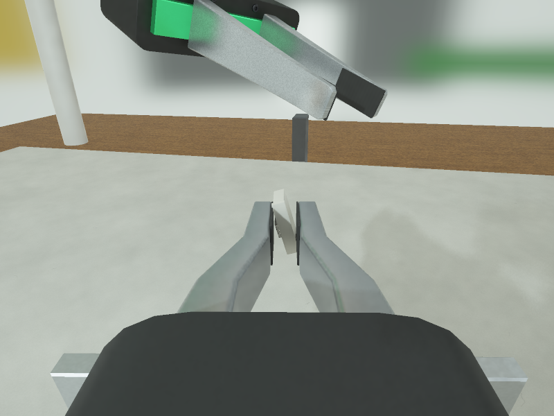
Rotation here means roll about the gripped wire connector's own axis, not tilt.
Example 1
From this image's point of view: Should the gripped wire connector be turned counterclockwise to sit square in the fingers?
No
